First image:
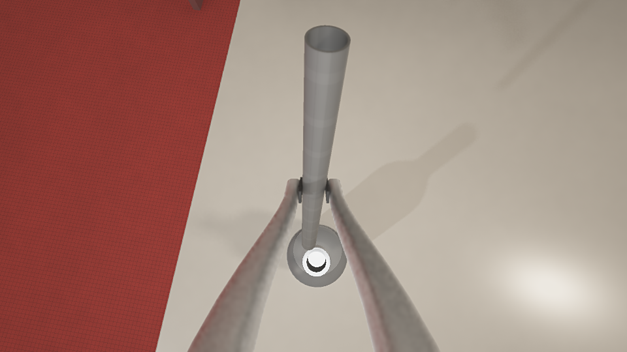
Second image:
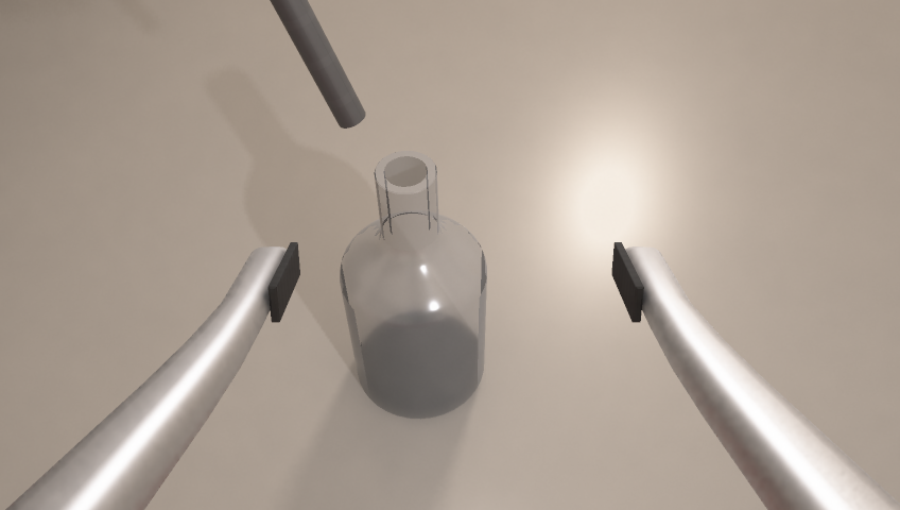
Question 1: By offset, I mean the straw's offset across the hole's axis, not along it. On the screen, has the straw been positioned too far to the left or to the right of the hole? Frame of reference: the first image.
It has been positioned too far to the left.

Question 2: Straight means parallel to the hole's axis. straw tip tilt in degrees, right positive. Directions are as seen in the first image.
-4

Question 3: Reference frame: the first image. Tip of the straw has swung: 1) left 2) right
1

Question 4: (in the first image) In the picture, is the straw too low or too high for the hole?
It's too high in the picture.

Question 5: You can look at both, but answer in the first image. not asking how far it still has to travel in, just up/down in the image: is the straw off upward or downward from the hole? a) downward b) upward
b

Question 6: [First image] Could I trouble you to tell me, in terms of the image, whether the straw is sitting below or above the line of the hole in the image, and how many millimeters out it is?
Above, 16 mm

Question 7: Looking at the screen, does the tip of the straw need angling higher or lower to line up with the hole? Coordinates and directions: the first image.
Higher

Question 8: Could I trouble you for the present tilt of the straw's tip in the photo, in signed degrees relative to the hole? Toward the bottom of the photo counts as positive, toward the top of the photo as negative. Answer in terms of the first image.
+20°

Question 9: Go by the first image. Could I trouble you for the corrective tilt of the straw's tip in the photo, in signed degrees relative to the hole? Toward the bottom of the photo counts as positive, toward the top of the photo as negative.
-20°
